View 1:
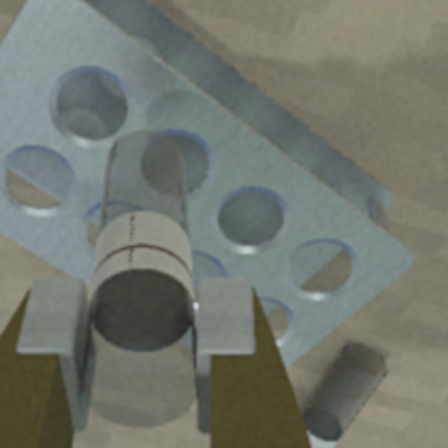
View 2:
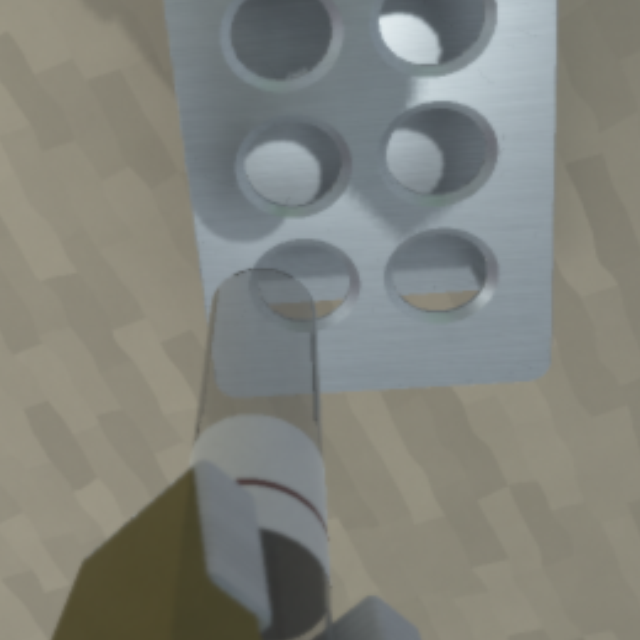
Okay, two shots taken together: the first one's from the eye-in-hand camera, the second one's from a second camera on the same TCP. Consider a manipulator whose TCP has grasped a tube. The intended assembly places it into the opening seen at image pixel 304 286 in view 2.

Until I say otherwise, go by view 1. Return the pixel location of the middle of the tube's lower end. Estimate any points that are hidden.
[145, 164]
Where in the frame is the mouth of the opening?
[91, 108]
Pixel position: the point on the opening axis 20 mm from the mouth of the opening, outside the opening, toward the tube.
[80, 144]
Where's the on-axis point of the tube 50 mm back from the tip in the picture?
[142, 293]
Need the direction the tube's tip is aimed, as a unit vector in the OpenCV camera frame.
[0.01, -0.61, 0.79]
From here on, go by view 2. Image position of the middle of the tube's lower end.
[263, 310]
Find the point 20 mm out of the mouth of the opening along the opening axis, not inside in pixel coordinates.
[312, 350]
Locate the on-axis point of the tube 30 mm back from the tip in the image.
[258, 433]
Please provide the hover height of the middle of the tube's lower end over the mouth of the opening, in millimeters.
25.8 mm
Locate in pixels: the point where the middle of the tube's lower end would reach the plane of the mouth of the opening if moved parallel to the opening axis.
[258, 231]
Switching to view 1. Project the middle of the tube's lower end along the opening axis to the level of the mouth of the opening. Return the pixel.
[152, 116]
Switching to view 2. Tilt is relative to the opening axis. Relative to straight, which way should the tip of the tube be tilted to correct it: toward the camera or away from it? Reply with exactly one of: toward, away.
toward
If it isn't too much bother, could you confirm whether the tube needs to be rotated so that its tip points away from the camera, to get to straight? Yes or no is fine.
No
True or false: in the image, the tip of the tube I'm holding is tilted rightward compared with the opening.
True
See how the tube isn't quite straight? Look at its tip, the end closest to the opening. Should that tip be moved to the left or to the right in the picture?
Left
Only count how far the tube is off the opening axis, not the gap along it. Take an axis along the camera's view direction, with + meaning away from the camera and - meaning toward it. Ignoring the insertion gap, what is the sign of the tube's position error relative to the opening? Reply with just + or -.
-
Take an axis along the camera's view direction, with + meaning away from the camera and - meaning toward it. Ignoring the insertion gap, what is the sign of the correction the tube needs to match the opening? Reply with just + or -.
+
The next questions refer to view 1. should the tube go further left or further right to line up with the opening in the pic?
further left
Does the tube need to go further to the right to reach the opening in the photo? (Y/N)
N
